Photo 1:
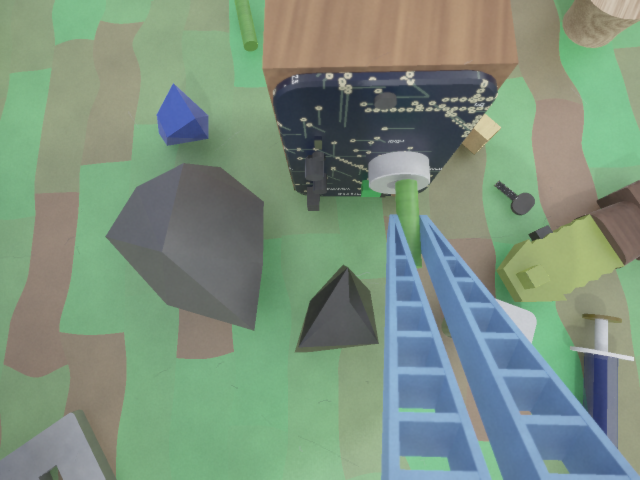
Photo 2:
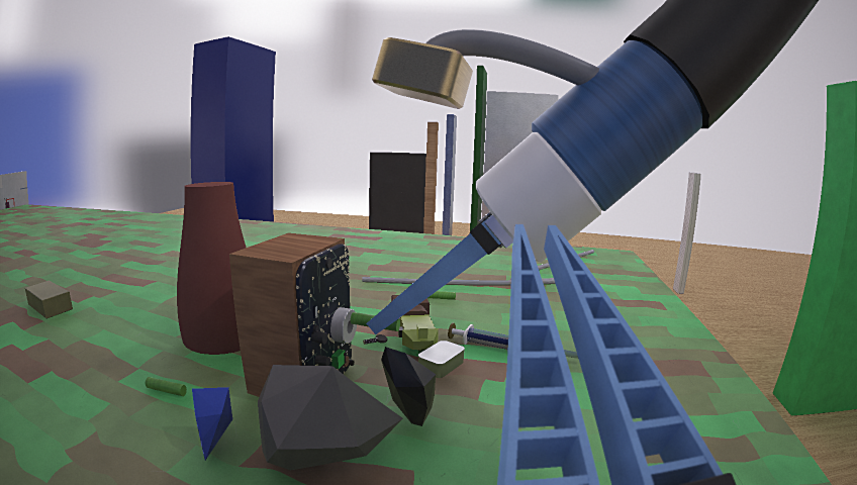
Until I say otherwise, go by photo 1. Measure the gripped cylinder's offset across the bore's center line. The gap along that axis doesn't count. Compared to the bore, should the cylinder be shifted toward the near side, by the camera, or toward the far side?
Toward the far side, 5.4 mm.

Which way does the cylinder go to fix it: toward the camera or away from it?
Away from the camera, 5.4 mm.

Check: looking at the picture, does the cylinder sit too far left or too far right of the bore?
Too far right

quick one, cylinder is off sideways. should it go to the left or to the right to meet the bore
to the left
